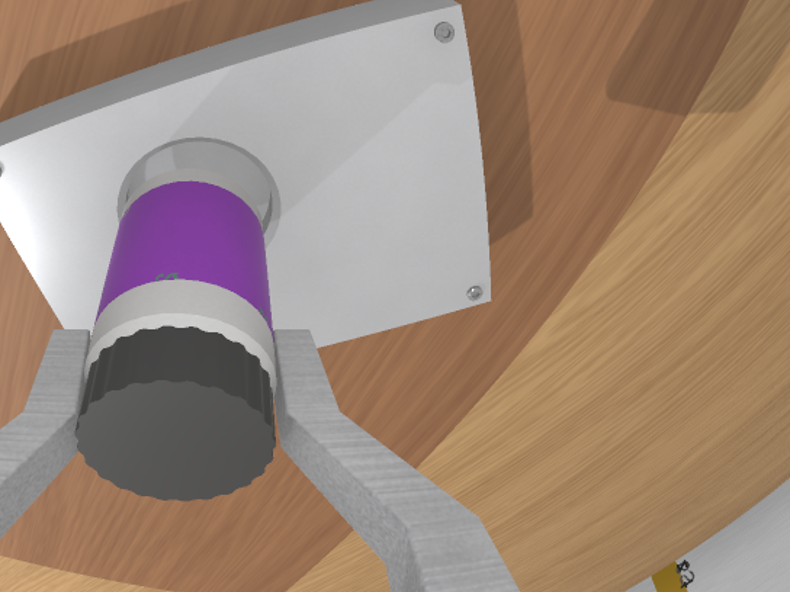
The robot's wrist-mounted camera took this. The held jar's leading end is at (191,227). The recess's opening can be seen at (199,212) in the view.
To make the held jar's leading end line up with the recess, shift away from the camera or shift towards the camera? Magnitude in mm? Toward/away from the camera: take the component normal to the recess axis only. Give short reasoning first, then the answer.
Leading end at (191,227), recess at (199,212)
Gap along the axis ≈ 6.4 mm
Pushed straight in, it lands at (191,214)
Its miss has a component of 1.7 px away from the camera
Scale that way ≈ 3.36 px/mm
Offset = 1.7 / 3.36 = 0.5 mm
Final answer: towards, 0.5 mm

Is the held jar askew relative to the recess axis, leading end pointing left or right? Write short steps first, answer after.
Leading end at (191,227)
50 mm back along its center line: (180,374)
If it were straight, that would be at (188,373)
The difference has a component of 8.0 px left
At about 5.46 px/mm, that's 8.0 / 5.46 = 1.5 mm
Its tail end leans asin(1.5 / 50) = 2° that way, so its leading end points right
Final answer: right
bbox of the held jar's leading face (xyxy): [129, 172, 253, 277]
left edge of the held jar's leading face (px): (129,225)
